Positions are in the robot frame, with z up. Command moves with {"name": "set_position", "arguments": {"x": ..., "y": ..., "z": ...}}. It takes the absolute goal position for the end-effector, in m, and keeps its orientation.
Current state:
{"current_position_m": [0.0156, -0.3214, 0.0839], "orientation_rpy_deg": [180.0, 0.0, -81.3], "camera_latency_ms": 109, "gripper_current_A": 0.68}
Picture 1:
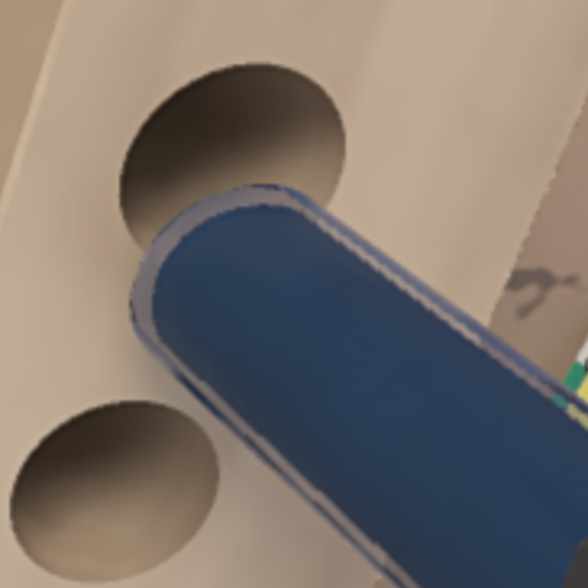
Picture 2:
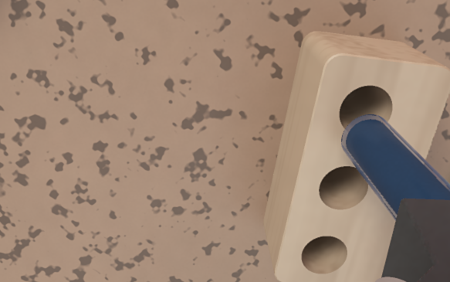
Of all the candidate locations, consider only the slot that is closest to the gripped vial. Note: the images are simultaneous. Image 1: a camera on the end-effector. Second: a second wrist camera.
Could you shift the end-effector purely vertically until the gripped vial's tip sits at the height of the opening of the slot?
{"name": "set_position", "arguments": {"x": 0.0156, "y": -0.3214, "z": 0.0811}}
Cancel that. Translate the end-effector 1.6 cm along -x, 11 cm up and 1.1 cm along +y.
{"name": "set_position", "arguments": {"x": -0.0004, "y": -0.3104, "z": 0.1939}}
